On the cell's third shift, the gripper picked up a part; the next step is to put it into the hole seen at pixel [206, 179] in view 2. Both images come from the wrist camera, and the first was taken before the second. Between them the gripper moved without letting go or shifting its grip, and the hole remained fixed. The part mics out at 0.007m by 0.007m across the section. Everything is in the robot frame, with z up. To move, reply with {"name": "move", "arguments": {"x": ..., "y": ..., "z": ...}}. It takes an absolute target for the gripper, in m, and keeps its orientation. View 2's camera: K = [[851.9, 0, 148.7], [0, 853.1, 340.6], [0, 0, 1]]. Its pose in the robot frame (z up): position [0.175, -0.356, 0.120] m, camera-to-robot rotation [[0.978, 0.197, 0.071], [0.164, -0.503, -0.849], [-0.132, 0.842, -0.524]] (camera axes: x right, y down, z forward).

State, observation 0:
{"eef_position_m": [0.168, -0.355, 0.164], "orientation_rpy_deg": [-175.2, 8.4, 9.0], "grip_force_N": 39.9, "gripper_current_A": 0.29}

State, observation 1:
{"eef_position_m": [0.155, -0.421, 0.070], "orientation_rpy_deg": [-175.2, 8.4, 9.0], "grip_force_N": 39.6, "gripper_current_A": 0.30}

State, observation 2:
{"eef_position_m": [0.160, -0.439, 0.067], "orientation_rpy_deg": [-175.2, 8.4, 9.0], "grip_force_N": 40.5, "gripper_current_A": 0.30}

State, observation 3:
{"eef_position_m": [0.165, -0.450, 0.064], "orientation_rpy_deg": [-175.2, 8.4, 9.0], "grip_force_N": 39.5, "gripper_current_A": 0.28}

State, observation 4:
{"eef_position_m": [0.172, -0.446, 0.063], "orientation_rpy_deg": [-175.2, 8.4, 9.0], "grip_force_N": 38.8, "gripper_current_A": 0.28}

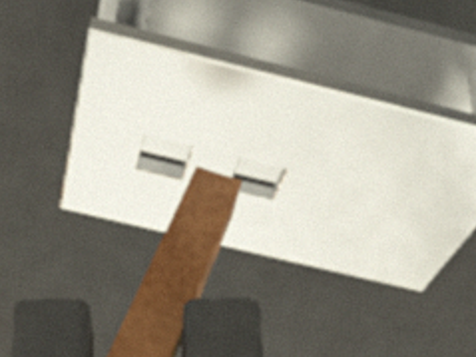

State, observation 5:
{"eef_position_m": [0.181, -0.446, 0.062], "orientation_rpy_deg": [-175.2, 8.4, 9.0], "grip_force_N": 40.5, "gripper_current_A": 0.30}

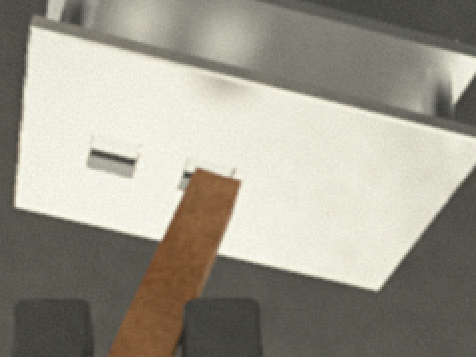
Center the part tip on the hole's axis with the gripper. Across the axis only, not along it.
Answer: {"name": "move", "arguments": {"x": 0.181, "y": -0.457, "z": 0.062}}

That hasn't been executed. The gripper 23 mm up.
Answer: {"name": "move", "arguments": {"x": 0.181, "y": -0.446, "z": 0.085}}

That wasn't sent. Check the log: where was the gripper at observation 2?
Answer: [0.160, -0.439, 0.067]

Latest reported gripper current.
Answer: 0.30 A
